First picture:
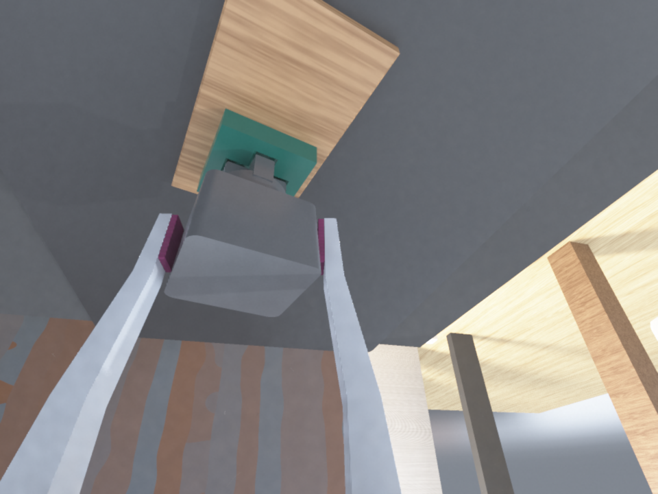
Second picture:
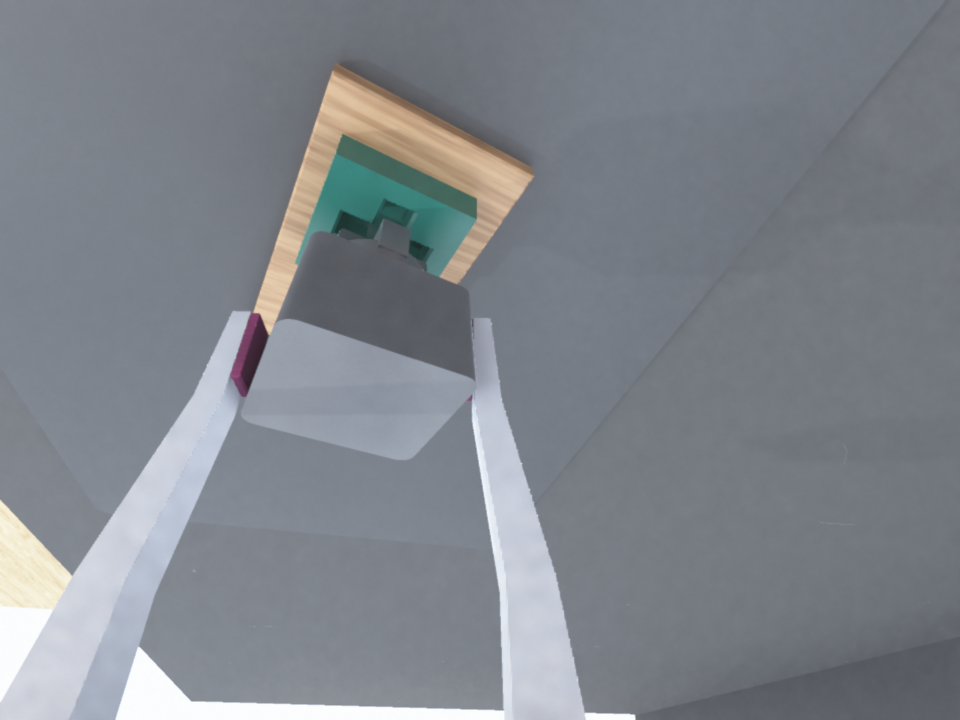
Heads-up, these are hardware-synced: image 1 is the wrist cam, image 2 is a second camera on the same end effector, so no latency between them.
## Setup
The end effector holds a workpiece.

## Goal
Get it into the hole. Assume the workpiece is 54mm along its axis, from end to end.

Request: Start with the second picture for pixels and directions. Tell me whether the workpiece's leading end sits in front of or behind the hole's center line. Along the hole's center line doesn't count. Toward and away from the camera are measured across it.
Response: Behind

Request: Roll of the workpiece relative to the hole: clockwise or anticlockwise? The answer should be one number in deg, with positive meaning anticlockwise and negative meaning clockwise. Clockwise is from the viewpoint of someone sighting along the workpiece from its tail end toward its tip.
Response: 0

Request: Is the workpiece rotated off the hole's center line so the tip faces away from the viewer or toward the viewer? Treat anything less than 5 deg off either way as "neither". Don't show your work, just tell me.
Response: neither

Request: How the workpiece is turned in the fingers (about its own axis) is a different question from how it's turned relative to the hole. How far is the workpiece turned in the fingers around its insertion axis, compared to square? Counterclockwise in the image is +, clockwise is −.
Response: -26°

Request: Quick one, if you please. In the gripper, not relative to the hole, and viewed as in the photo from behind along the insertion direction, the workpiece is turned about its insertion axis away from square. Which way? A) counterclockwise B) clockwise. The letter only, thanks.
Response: B

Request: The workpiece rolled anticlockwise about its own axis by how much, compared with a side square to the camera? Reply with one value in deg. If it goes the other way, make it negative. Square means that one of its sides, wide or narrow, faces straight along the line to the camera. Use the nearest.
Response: -14

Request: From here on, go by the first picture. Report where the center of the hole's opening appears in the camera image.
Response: [254, 177]

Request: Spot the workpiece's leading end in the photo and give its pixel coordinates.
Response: [254, 177]

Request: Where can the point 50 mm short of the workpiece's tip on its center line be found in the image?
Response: [241, 275]

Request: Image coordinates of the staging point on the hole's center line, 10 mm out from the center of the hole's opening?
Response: [252, 193]

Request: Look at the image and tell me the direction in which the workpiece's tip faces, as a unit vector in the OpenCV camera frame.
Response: [-0.03, -0.81, 0.58]

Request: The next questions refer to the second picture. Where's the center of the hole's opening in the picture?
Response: [382, 242]

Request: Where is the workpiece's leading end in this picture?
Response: [380, 255]

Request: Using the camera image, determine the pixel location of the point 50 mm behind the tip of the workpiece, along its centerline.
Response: [357, 389]

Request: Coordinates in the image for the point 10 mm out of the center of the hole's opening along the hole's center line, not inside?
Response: [378, 264]

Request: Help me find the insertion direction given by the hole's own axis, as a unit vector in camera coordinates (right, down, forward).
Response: [-0.01, -0.77, 0.64]

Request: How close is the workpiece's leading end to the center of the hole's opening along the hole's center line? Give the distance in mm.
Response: 2.8 mm

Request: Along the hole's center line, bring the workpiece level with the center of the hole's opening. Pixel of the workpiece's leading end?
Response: [381, 249]

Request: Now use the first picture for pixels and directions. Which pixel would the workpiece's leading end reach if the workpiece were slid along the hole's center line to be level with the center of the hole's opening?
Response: [254, 173]
